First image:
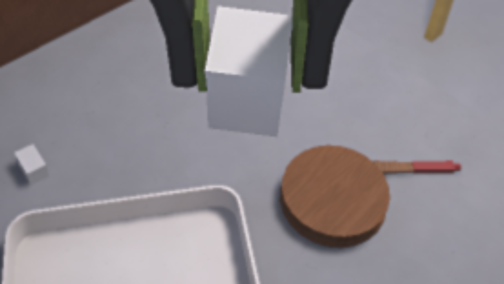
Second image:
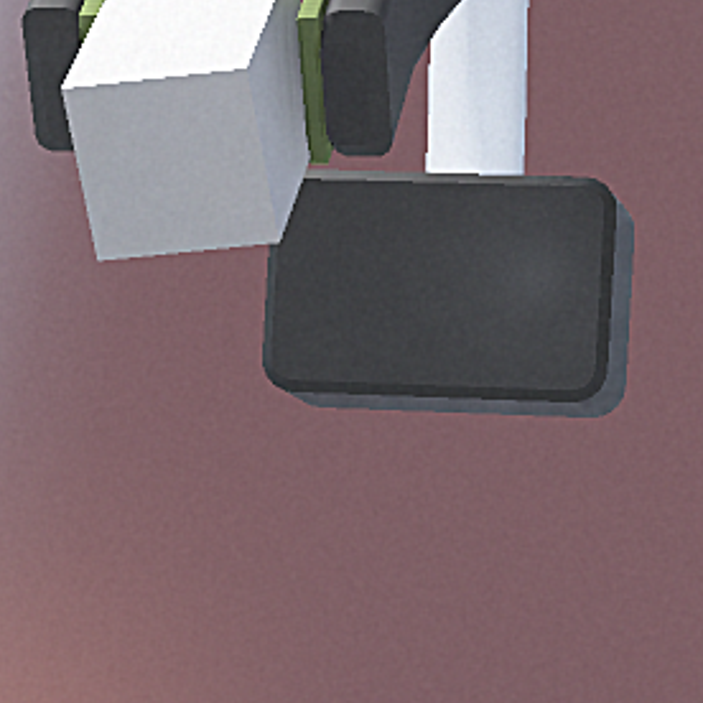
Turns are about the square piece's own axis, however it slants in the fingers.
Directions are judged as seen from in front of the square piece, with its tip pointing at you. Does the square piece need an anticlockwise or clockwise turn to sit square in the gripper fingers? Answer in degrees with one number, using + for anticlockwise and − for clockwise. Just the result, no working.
-7.0
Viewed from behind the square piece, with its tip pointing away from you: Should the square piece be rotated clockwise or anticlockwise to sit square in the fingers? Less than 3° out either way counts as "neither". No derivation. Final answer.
anticlockwise
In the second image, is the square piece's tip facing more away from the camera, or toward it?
toward
